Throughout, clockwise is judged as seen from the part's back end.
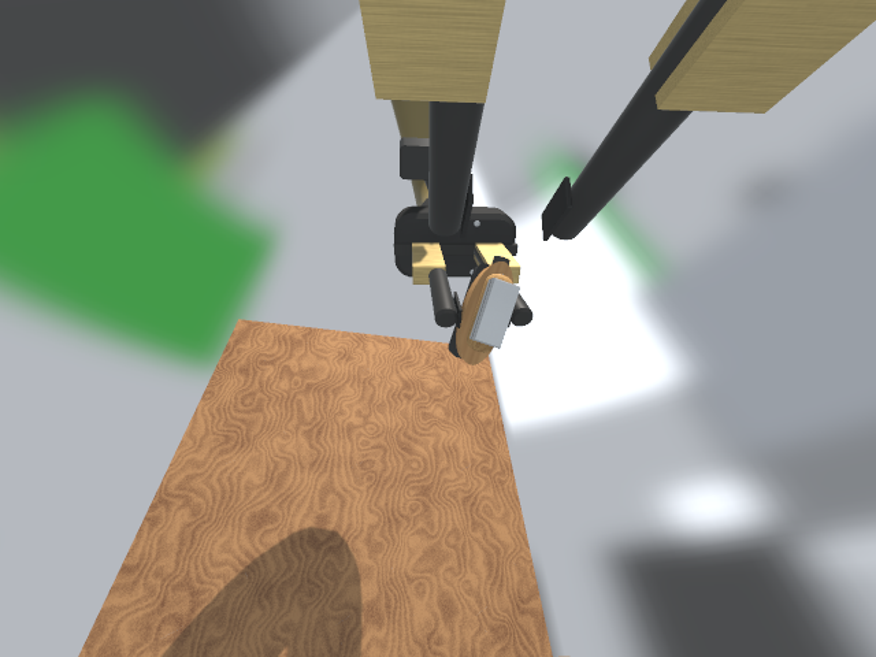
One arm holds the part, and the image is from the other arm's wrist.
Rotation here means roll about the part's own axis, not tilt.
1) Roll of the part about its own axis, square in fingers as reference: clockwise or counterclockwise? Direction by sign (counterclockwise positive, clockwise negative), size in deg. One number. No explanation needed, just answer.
19
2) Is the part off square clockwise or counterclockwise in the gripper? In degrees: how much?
19° counterclockwise
